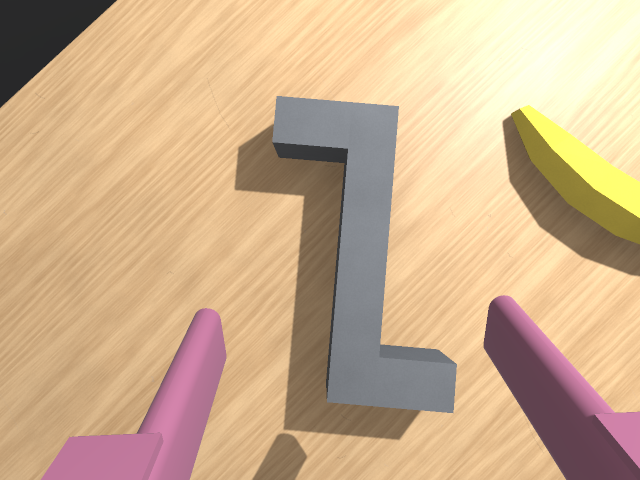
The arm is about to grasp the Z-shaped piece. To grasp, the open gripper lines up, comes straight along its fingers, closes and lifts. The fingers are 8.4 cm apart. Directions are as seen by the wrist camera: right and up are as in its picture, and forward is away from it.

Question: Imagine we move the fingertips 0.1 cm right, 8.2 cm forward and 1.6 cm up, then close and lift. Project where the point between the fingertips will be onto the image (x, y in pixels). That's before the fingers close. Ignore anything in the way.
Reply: [342, 265]

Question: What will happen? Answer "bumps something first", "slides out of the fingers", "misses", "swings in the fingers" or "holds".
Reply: holds

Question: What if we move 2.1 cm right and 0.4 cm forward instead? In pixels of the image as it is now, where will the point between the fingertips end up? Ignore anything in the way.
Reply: [416, 328]

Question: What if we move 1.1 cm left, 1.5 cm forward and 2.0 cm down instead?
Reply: [319, 376]

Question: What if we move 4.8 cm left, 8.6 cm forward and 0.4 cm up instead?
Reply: [251, 286]

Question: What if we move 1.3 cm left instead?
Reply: [315, 331]
